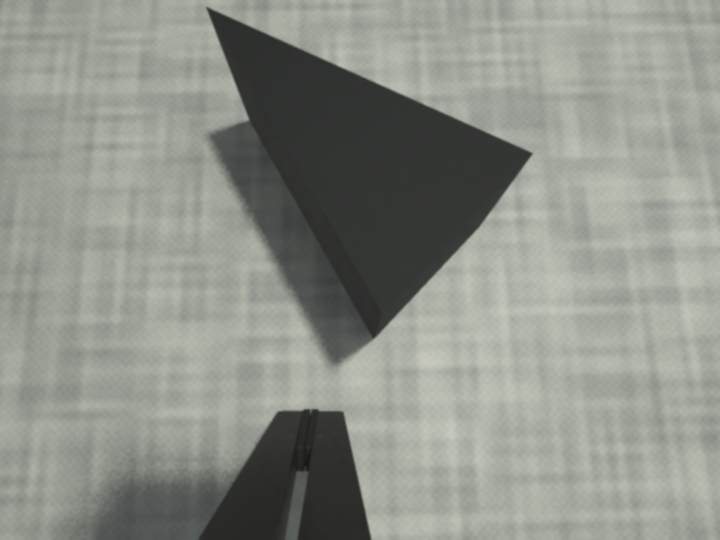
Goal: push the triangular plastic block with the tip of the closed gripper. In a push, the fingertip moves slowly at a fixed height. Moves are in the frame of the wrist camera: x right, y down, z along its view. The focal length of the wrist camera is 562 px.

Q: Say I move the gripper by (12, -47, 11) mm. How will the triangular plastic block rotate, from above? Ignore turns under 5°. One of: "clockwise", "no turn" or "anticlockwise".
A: anticlockwise
